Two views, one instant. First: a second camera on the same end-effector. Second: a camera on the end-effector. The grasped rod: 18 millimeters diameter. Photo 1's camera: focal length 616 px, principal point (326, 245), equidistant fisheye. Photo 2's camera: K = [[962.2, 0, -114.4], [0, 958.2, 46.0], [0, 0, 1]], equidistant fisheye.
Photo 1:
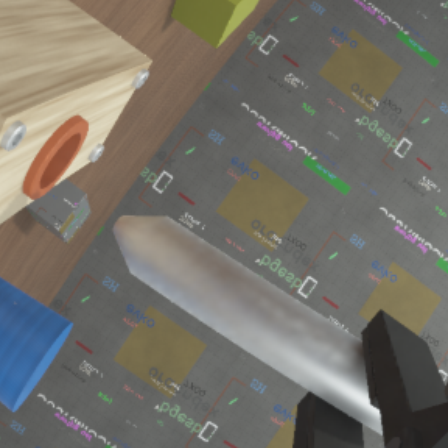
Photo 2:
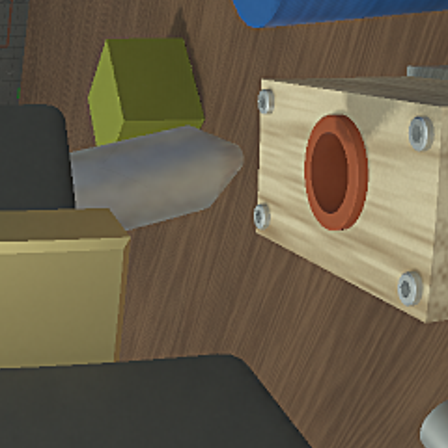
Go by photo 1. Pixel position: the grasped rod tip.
(118, 224)
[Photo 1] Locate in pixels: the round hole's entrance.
(60, 161)
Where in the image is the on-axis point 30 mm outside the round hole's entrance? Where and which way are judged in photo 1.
(147, 226)
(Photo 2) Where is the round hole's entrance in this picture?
(328, 172)
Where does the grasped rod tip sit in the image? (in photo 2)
(236, 156)
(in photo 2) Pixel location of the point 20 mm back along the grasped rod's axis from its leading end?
(157, 177)
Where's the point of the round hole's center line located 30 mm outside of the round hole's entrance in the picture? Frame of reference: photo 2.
(205, 178)
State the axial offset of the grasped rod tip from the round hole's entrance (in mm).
23.1
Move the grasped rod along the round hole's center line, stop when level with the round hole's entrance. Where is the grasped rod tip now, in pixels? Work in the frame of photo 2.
(330, 152)
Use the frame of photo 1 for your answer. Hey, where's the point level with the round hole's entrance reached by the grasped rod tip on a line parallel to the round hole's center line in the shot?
(53, 174)
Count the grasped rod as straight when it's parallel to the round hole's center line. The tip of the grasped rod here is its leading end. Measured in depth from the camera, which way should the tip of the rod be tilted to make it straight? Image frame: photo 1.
Toward the camera
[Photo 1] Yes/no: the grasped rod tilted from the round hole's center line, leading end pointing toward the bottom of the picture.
Yes
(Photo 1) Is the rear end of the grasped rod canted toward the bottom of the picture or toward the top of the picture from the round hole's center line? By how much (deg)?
2° up
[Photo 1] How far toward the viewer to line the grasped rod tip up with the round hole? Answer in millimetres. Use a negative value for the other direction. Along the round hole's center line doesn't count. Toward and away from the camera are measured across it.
2.1
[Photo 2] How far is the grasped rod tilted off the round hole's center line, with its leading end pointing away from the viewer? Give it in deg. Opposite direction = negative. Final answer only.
10
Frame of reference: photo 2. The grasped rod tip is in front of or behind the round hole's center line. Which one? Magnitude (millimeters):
1.0 mm in front
